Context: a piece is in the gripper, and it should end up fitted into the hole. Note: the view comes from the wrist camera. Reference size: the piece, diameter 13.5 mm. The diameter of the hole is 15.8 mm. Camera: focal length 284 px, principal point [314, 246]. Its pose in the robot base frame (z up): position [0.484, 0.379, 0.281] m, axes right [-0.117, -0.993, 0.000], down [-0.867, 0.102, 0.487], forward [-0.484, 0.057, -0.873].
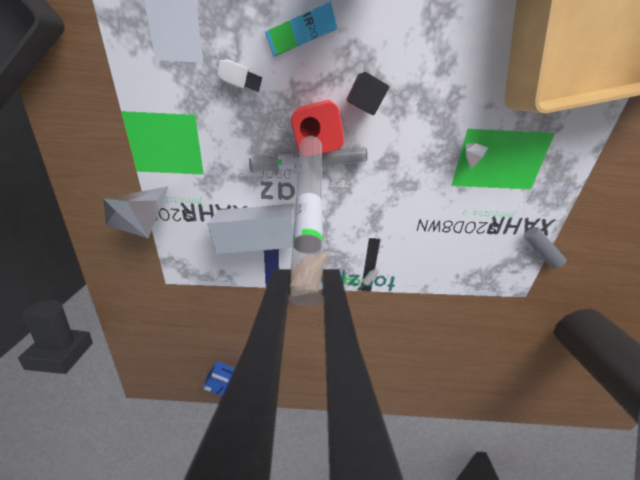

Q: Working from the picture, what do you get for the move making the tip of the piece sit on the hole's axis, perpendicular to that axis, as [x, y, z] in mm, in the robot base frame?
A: [5.5, 0.3, 0.0]
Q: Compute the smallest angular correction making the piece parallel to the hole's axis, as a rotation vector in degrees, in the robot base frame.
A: [3, 21, 0]
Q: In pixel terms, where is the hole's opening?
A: [310, 128]
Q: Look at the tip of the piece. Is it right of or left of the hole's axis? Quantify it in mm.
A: Right, 1.0 mm
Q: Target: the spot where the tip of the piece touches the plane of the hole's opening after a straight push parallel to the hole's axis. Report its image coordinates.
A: [311, 135]
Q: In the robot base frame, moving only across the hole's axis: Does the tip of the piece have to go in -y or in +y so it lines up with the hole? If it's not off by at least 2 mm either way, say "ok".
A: ok
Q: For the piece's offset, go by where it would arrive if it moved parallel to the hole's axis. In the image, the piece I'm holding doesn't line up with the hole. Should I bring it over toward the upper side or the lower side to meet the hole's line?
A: upper
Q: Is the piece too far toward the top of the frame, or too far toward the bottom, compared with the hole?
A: Too far toward the bottom
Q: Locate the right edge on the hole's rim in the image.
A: [320, 128]
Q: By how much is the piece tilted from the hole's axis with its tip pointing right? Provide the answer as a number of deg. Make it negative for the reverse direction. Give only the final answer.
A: +1
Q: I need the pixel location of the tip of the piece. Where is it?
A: [310, 145]
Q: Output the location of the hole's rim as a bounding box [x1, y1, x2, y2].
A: [299, 116, 320, 139]
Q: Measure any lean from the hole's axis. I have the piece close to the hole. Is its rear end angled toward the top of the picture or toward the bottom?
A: Bottom
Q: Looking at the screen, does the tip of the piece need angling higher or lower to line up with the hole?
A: Lower
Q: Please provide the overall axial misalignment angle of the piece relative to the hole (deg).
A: 21°
